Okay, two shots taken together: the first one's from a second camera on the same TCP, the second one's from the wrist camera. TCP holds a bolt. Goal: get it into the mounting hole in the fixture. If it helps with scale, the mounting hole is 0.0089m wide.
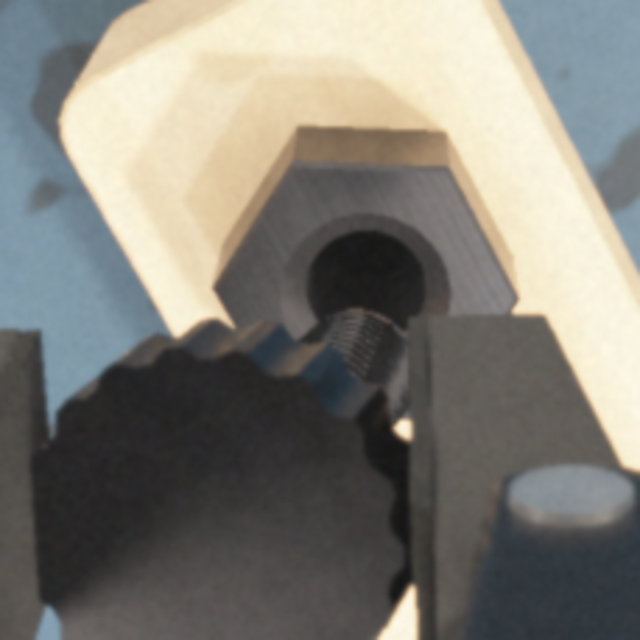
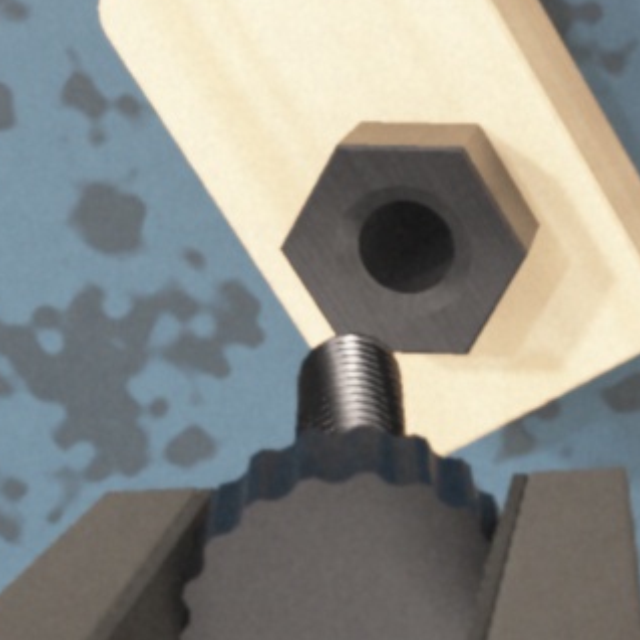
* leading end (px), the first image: (358, 370)
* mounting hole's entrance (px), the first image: (365, 295)
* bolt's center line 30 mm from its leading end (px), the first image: (225, 520)
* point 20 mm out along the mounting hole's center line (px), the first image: (362, 393)
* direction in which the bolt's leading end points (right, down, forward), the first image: [0.22, -0.21, 0.95]
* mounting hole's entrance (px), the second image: (402, 252)
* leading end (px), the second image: (350, 378)
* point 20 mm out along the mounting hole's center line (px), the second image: (356, 322)
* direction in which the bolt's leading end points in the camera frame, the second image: [-0.21, -0.37, 0.91]
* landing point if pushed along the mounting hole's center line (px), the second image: (407, 285)
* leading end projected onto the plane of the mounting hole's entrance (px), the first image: (363, 254)
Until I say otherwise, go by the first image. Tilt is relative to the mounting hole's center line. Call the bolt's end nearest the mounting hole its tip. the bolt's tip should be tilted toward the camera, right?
yes
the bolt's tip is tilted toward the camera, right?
no
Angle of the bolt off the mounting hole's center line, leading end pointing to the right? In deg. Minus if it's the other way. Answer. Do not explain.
12
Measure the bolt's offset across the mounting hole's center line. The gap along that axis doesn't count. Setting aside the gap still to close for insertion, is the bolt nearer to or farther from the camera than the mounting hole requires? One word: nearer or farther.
nearer
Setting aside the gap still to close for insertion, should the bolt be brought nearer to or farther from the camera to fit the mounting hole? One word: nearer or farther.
farther
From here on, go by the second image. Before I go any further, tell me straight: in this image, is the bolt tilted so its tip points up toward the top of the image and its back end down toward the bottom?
Yes
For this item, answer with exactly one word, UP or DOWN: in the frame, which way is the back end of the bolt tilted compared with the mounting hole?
DOWN
